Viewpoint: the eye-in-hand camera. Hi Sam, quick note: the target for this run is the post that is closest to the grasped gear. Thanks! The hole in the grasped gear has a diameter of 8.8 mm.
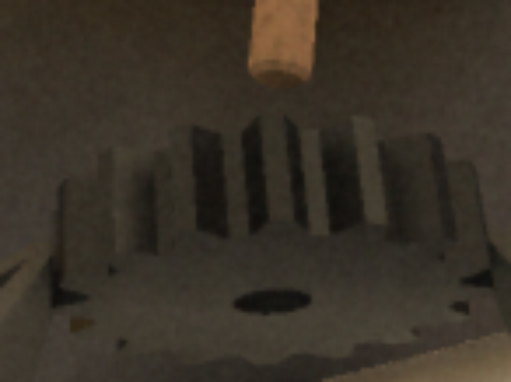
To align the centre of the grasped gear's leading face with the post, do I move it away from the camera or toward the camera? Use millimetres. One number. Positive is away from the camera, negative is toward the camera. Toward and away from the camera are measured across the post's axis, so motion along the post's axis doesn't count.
-2

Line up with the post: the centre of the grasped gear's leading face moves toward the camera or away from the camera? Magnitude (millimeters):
toward, 2 mm

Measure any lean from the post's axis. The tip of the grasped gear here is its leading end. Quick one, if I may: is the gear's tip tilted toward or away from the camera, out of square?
Away

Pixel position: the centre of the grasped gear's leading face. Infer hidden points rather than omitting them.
(263, 204)

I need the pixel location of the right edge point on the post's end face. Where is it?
(303, 82)

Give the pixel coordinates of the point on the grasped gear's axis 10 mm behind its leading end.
(271, 290)

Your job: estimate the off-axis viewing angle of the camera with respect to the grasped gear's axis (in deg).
68.7 deg

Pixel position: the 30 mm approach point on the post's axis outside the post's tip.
(256, 335)

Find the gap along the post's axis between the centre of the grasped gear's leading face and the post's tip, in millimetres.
15 mm

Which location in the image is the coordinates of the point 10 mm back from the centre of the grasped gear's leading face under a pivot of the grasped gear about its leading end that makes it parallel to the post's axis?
(255, 292)

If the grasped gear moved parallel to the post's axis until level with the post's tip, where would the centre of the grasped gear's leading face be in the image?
(274, 84)

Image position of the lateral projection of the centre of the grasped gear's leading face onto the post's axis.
(268, 201)
